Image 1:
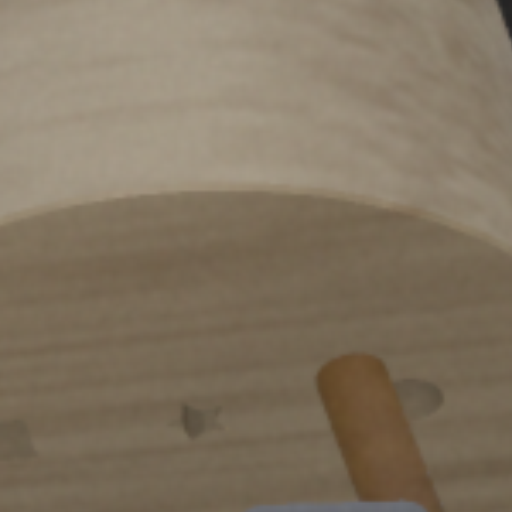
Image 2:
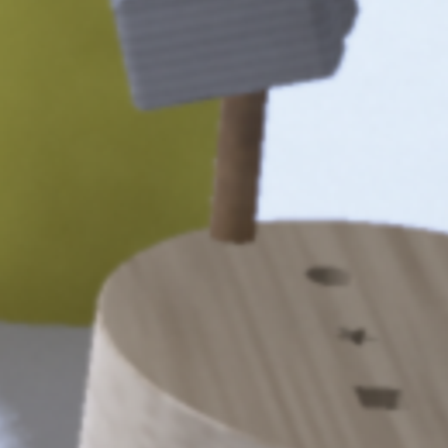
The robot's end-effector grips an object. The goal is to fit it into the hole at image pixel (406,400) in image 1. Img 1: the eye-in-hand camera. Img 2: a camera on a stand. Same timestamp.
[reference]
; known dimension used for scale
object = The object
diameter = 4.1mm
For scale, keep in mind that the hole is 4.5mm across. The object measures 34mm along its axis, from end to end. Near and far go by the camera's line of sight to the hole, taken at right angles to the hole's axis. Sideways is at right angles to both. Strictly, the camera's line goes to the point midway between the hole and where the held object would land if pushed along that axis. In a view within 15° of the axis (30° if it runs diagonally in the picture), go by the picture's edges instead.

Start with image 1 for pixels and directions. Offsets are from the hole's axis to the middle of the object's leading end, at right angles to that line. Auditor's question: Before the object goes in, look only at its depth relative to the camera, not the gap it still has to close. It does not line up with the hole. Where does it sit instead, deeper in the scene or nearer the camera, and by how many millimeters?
Nearer the camera, 10 mm
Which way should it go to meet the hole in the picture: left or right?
Right
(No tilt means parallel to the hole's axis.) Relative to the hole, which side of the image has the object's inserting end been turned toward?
Left
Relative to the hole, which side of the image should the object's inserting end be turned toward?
Right
